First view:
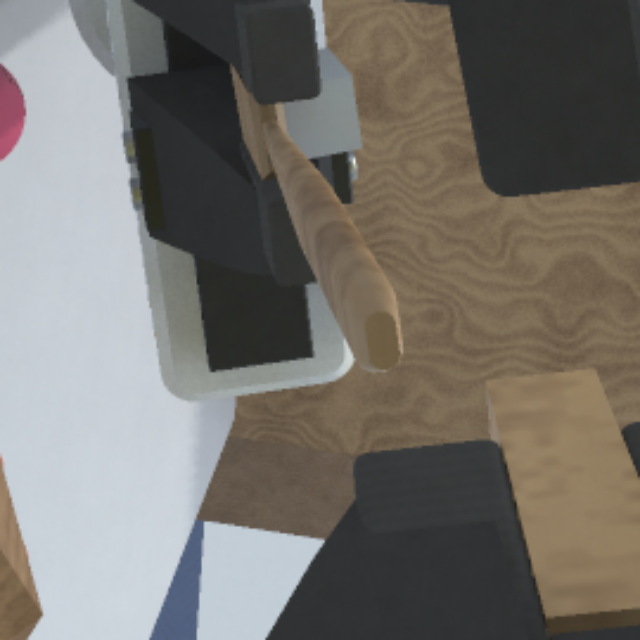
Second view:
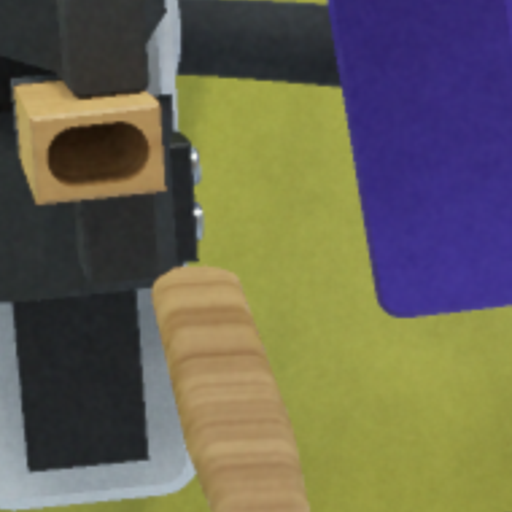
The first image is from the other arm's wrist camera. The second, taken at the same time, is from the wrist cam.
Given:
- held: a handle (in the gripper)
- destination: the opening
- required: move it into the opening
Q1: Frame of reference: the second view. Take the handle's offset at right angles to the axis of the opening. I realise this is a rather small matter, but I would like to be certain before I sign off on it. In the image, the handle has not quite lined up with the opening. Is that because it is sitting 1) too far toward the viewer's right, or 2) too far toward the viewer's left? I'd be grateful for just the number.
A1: 1

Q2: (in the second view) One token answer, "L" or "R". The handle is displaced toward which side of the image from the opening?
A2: R

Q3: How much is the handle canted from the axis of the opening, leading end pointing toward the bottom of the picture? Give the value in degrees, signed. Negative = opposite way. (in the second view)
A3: -7

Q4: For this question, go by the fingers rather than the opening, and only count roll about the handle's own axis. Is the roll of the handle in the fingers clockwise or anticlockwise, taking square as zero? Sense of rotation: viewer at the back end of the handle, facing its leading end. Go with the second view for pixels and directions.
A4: clockwise

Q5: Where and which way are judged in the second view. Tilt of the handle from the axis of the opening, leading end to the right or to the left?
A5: right

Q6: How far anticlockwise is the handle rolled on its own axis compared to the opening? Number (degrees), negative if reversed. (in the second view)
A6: -2

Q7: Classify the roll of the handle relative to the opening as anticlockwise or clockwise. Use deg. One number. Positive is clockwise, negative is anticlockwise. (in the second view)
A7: +2

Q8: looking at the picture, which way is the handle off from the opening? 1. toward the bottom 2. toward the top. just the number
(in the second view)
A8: 1
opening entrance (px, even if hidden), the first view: (544, 445)
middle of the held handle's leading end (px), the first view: (382, 340)
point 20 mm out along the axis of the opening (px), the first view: (515, 349)
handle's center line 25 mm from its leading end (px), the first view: (337, 256)
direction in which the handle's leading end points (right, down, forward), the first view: [0.11, 0.39, -0.91]
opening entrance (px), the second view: (98, 154)
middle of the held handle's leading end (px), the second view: (192, 279)
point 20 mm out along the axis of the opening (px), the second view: (116, 181)
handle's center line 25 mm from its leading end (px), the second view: (219, 370)
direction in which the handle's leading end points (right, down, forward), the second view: [0.02, -0.45, 0.89]
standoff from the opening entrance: 7 mm
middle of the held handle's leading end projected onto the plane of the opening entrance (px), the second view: (183, 267)
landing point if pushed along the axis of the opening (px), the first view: (386, 375)

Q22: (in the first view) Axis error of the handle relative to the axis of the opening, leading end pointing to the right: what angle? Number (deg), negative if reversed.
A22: +7

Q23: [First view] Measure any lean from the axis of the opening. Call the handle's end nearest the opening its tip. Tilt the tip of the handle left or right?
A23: Left
